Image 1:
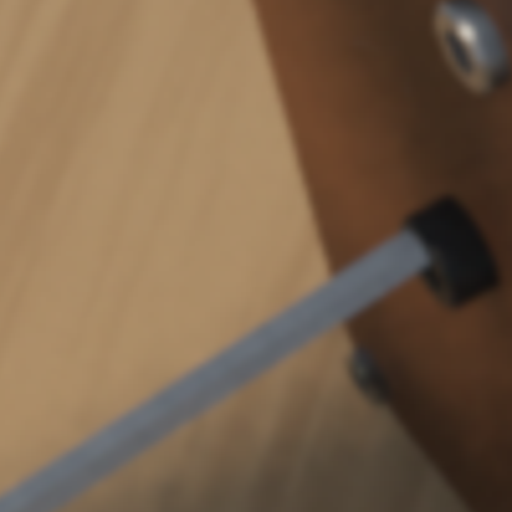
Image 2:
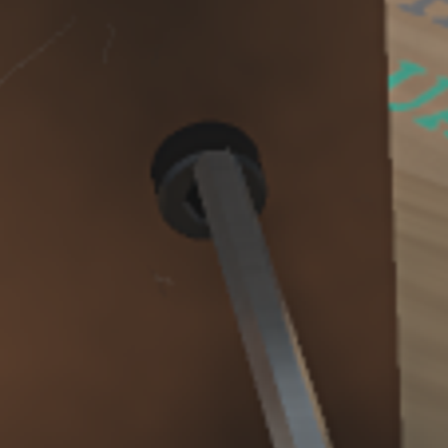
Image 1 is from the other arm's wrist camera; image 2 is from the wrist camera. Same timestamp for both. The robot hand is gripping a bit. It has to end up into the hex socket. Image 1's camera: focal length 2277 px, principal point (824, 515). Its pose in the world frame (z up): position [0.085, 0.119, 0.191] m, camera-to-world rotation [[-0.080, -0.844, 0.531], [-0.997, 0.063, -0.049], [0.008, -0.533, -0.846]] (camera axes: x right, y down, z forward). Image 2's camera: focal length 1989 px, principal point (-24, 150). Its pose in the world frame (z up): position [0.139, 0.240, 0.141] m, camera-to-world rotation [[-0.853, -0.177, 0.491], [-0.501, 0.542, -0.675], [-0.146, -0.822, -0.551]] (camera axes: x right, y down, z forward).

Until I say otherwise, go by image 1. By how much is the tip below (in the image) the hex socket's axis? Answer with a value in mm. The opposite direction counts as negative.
-1.5
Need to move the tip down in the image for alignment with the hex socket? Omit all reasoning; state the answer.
Yes
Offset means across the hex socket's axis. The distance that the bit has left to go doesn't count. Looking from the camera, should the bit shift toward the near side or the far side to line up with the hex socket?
Far side
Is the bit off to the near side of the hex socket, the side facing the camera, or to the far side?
near
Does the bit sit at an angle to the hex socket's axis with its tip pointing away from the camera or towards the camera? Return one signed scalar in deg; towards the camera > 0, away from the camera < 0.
2
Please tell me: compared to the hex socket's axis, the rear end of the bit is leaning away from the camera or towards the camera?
Away
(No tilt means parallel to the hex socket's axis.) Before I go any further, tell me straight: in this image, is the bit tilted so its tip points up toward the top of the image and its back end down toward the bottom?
Yes
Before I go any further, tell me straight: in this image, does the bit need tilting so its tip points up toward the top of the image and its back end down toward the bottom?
No
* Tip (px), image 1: (419, 245)
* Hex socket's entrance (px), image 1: (425, 266)
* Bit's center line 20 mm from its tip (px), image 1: (186, 398)
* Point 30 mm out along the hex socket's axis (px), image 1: (58, 469)
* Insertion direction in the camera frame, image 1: [0.80, -0.51, 0.33]
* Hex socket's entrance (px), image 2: (213, 199)
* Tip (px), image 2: (215, 165)
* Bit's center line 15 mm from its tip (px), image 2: (259, 307)
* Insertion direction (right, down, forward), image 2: [-0.04, -0.55, 0.83]
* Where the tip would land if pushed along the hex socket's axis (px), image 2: (215, 163)
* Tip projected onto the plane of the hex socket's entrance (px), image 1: (422, 244)
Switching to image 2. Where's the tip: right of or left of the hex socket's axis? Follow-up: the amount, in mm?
Right, 0.7 mm
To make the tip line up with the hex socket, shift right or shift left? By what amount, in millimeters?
Left, 0.7 mm
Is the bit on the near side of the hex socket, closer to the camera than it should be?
Yes
